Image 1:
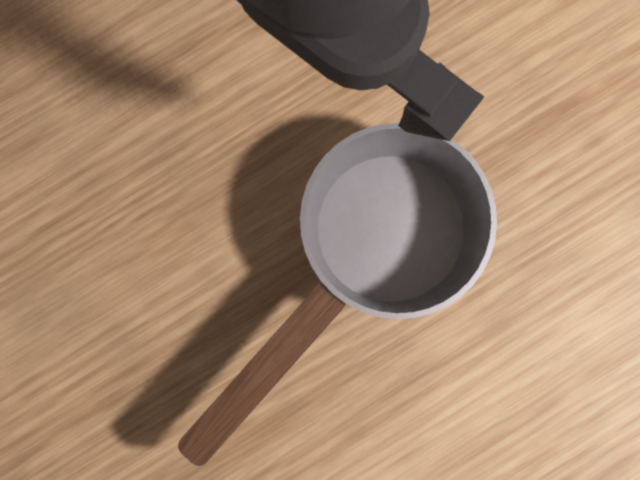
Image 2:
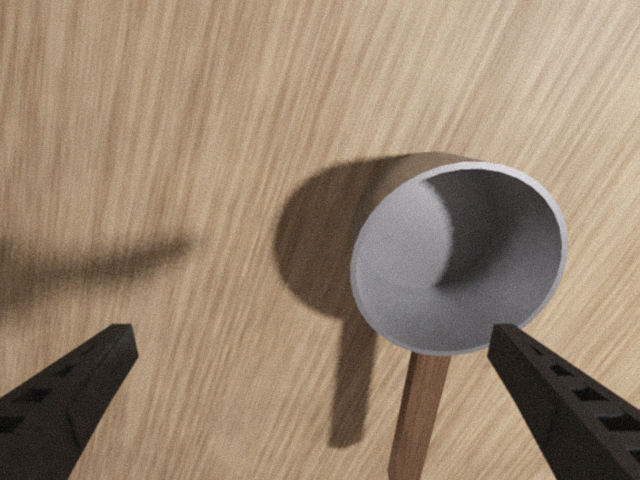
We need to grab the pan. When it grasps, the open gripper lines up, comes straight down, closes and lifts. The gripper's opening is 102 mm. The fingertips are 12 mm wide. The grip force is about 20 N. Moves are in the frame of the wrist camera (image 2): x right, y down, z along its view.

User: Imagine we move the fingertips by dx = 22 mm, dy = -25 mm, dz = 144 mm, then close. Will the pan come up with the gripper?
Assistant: Yes

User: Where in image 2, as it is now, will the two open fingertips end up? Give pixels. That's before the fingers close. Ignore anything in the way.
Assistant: (273, 246) and (428, 246)

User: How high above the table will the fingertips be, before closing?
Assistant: 34 mm

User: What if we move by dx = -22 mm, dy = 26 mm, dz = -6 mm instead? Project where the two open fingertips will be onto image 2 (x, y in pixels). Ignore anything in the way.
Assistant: (43, 441) and (418, 439)

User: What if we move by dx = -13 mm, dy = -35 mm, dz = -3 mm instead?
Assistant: (83, 219) and (446, 220)

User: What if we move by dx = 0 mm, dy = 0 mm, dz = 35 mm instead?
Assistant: (179, 316) and (449, 316)

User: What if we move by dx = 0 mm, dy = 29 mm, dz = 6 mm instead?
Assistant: (144, 430) and (481, 429)

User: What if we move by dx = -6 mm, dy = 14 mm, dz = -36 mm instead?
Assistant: (17, 460) and (538, 458)

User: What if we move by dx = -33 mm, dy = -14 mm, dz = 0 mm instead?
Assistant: (21, 292) and (376, 292)
